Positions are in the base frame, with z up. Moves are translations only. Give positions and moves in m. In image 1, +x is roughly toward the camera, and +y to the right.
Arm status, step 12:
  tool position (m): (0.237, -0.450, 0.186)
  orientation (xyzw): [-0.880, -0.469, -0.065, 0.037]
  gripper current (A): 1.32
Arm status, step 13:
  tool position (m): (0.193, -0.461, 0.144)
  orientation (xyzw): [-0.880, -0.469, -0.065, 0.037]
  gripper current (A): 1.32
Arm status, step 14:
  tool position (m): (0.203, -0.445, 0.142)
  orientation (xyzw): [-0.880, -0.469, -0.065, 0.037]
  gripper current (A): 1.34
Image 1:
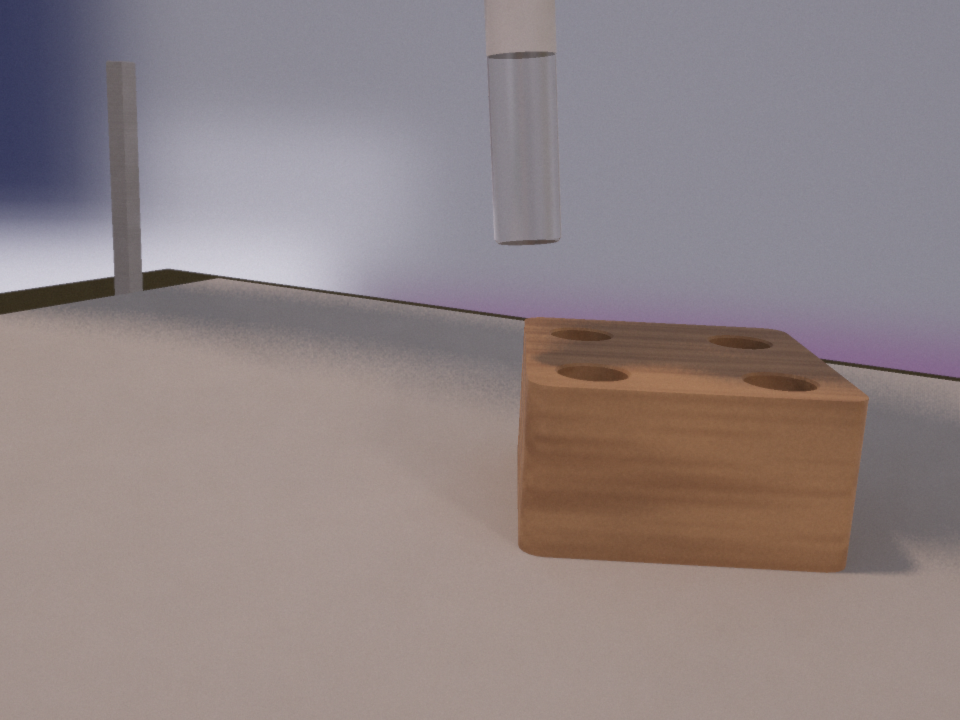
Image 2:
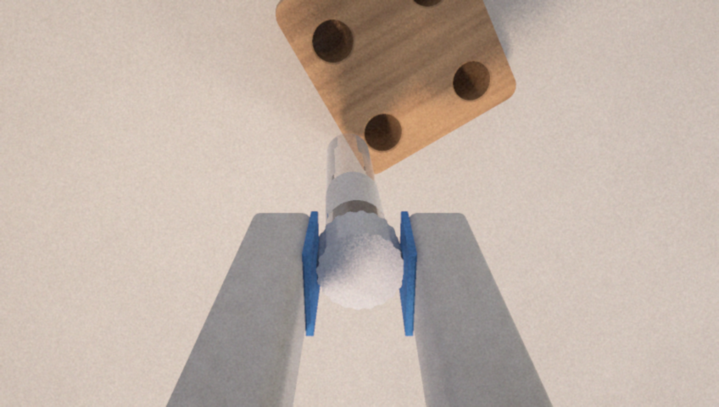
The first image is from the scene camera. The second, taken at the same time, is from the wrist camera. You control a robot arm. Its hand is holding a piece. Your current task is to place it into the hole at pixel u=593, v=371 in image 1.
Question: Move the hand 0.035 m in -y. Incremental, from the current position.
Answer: (0.000, -0.035, 0.000)
